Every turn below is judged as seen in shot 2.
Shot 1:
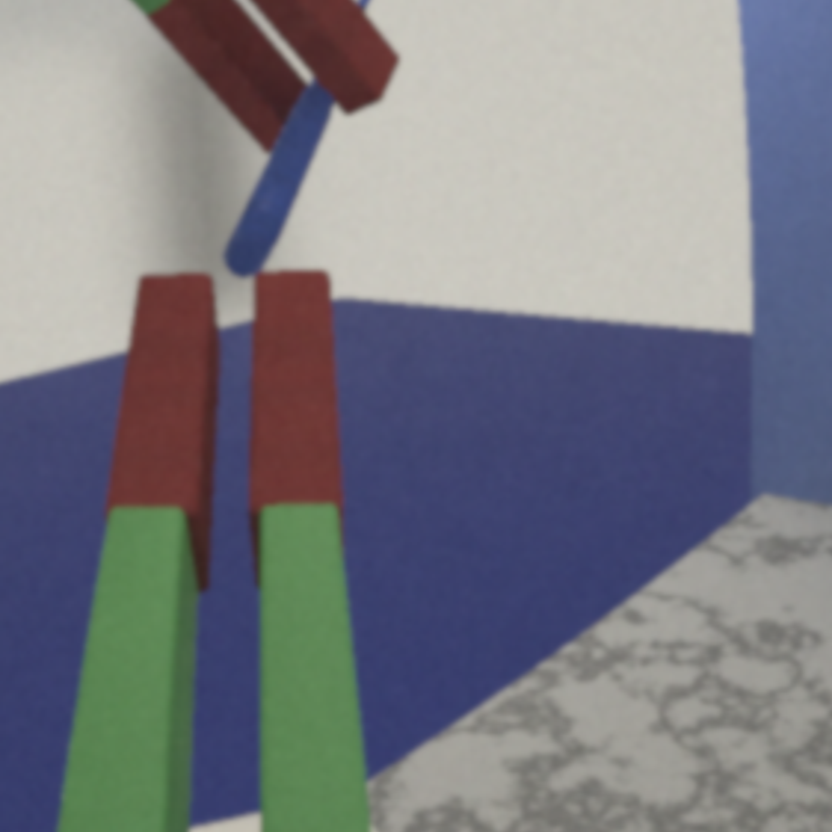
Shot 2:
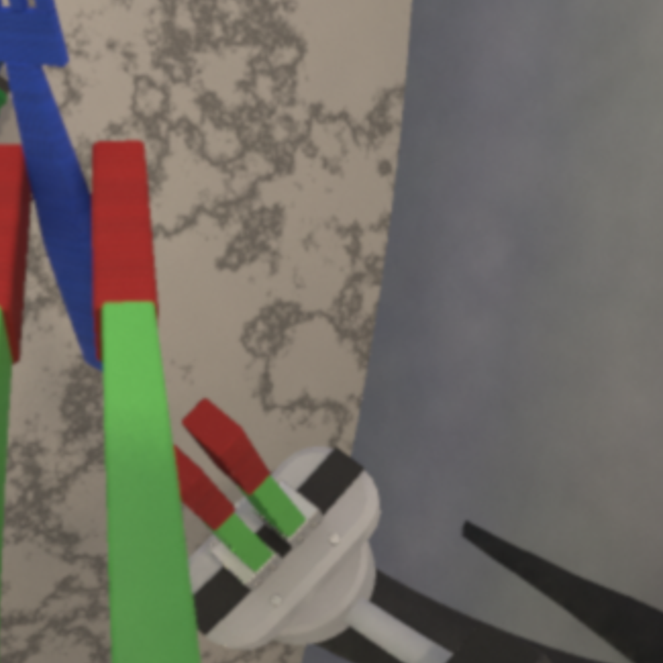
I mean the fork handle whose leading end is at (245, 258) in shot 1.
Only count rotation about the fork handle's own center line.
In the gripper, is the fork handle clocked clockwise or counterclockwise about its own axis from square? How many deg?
Clockwise, 29 deg
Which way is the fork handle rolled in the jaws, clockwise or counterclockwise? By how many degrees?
Clockwise, 29 deg
